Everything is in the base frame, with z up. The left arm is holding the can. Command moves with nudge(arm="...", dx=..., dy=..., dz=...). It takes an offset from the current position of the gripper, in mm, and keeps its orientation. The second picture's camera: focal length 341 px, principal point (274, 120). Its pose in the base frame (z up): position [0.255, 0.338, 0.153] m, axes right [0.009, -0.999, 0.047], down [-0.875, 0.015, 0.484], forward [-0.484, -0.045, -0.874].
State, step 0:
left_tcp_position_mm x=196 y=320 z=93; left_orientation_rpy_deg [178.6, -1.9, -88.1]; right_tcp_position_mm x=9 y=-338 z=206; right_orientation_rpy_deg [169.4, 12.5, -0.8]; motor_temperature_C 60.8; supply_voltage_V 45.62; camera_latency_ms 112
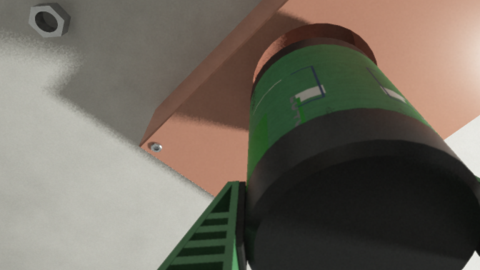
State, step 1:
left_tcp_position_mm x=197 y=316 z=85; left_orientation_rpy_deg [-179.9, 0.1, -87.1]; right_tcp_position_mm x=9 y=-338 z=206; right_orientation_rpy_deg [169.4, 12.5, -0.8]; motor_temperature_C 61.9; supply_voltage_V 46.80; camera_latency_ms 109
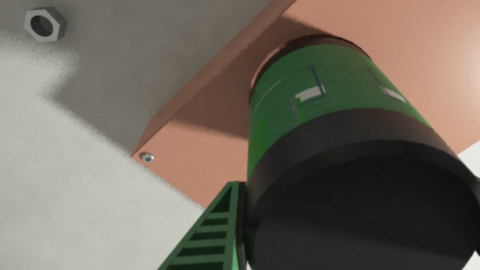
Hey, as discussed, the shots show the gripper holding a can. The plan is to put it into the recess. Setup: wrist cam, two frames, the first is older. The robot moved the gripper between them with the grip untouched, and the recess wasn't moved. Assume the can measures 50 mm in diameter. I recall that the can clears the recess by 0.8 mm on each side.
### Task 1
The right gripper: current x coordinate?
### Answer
9
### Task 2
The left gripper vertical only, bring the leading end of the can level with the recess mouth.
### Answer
nudge(arm="left", dx=0, dy=0, dz=-2)
